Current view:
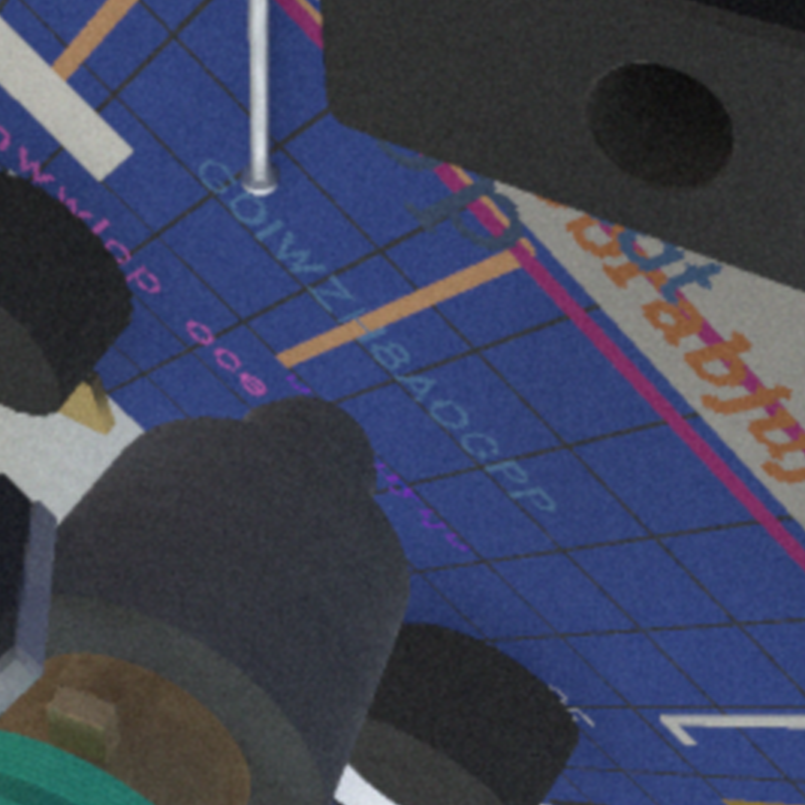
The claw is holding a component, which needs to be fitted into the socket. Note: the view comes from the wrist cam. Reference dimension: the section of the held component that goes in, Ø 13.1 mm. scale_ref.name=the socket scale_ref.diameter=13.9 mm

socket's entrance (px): [656, 129]
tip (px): [314, 445]
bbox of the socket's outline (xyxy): [585, 65, 732, 189]
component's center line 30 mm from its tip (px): [168, 688]
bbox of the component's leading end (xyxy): [258, 395, 373, 493]
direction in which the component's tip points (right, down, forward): [0.45, -0.66, 0.60]
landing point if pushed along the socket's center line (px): [554, 119]
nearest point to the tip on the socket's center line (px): [414, 474]
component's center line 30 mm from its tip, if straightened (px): [114, 717]
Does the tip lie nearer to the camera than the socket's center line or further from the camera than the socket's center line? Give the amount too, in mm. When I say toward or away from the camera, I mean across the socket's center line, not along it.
further, 5.9 mm
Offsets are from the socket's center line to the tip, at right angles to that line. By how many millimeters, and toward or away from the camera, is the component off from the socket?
5.9 mm away from the camera.
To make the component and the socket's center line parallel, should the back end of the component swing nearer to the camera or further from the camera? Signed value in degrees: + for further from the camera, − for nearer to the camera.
19.4
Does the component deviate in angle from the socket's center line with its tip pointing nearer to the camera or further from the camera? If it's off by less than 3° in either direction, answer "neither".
further
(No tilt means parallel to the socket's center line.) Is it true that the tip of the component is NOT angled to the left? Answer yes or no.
no
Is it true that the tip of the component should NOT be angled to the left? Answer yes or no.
yes
